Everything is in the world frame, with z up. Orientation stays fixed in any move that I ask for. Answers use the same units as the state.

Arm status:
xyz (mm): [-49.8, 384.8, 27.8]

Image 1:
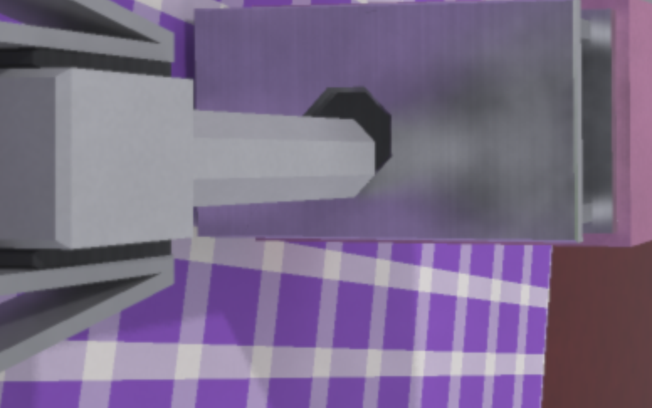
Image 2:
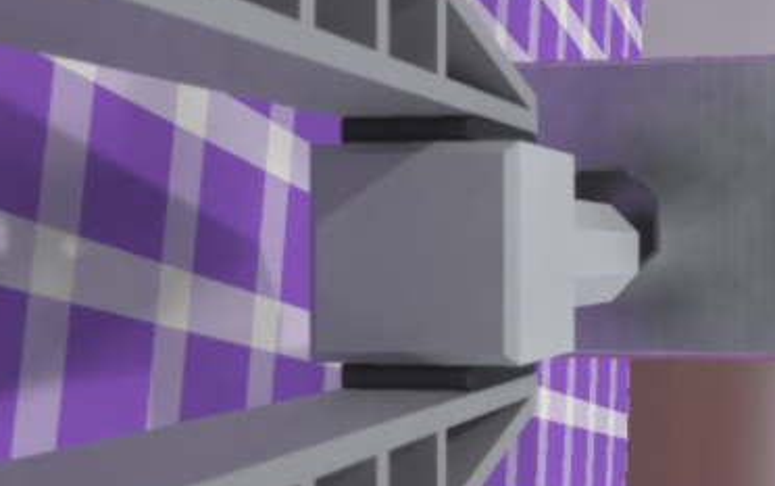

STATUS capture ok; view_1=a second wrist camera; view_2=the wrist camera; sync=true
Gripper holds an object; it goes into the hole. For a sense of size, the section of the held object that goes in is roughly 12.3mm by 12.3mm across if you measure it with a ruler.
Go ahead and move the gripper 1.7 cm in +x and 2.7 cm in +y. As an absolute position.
[-32.8, 411.8, 27.8]
